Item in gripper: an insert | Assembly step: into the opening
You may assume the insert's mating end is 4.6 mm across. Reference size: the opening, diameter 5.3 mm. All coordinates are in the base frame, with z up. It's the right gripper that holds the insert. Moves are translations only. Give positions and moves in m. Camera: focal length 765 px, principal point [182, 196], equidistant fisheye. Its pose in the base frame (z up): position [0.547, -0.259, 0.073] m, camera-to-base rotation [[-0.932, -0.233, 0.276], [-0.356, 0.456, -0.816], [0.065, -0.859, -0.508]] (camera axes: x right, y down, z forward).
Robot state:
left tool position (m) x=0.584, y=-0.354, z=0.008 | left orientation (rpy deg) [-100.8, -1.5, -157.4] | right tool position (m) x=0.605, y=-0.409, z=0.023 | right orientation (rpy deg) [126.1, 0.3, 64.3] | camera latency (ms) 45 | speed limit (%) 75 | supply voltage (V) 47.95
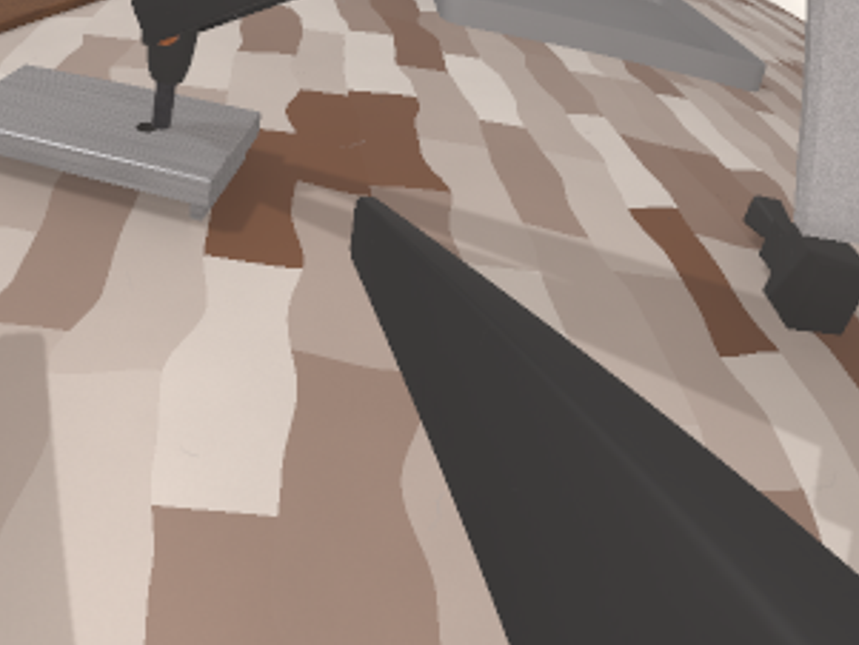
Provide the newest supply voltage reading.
47.95 V

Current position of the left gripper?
x=0.584, y=-0.354, z=0.008
